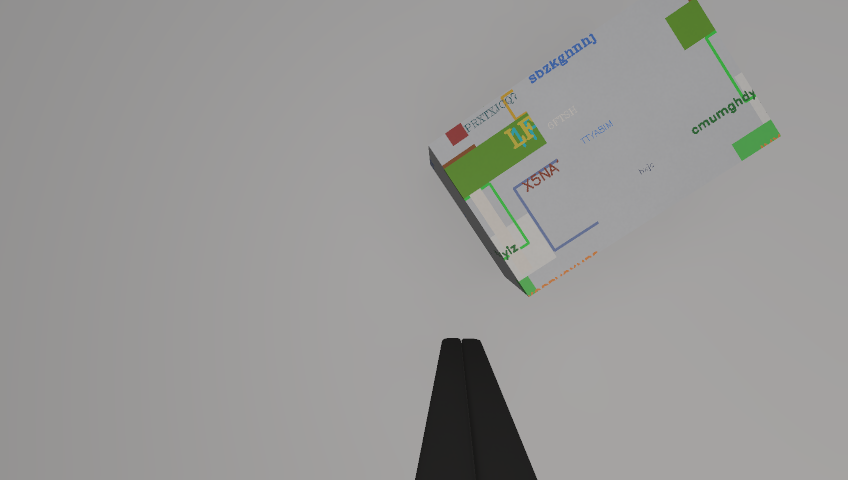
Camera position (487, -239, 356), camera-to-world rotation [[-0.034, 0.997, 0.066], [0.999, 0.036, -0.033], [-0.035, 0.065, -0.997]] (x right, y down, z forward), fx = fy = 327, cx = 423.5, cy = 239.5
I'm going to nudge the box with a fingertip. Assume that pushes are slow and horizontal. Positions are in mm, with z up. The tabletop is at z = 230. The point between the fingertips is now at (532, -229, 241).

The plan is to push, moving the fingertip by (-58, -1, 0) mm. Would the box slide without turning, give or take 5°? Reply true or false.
false
